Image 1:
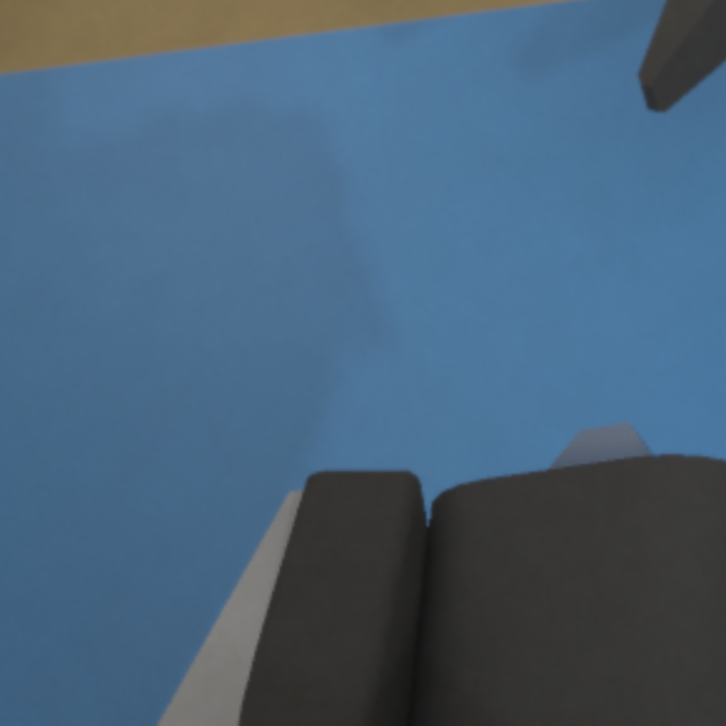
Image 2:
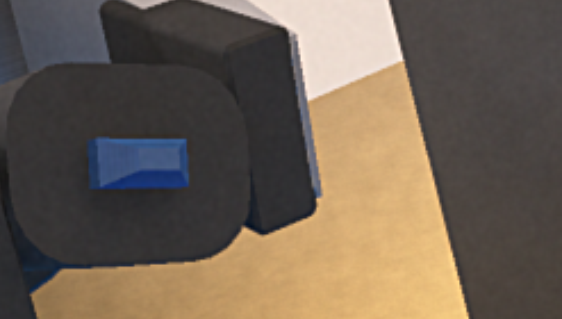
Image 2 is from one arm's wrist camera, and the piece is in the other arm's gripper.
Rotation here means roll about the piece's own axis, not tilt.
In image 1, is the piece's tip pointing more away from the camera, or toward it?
away
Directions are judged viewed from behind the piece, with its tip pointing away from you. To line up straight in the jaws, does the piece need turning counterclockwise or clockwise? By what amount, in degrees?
clockwise, 18.6°
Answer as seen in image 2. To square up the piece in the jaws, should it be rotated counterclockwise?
yes
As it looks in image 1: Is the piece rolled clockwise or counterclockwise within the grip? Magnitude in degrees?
counterclockwise, 18.6°
